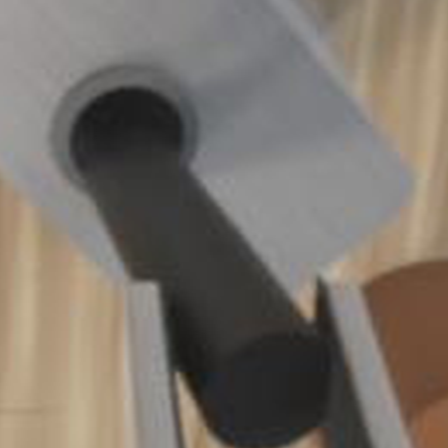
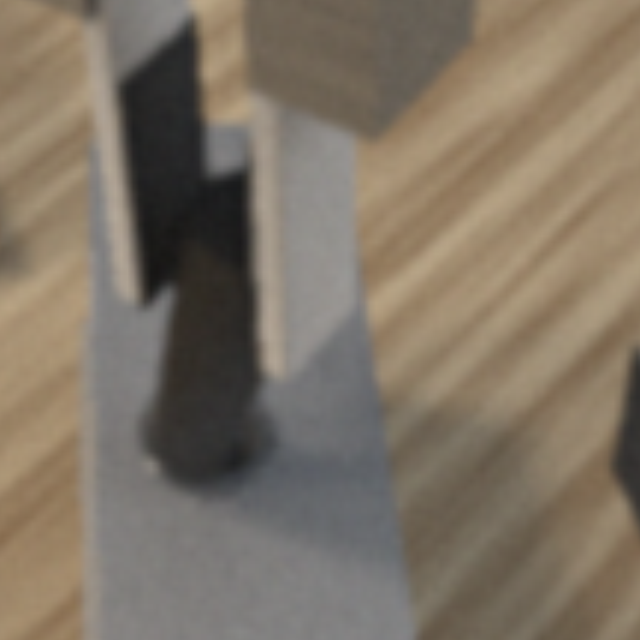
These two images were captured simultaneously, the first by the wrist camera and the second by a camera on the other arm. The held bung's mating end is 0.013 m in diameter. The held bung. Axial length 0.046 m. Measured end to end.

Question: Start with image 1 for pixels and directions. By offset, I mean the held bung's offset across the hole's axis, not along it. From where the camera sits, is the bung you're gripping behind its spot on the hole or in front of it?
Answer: Behind
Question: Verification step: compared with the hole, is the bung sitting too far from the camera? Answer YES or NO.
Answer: YES
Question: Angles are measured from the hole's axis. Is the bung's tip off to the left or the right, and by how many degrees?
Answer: The left, 7°
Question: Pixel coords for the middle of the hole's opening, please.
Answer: (126, 139)
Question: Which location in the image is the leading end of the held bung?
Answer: (129, 170)
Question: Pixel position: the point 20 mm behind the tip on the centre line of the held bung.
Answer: (183, 255)
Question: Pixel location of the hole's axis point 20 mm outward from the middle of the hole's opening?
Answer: (157, 224)
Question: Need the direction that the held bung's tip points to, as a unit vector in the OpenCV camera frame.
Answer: [-0.26, -0.47, 0.84]
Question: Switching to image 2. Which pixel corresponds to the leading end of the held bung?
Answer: (191, 444)
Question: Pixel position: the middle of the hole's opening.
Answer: (206, 431)
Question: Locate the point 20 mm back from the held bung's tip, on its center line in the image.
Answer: (215, 356)
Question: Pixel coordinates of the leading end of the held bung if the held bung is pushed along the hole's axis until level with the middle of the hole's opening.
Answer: (191, 450)
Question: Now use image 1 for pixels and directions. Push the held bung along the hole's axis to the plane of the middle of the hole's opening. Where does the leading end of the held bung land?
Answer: (128, 165)
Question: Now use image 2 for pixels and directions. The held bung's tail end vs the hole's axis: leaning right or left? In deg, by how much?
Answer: 6 degrees right
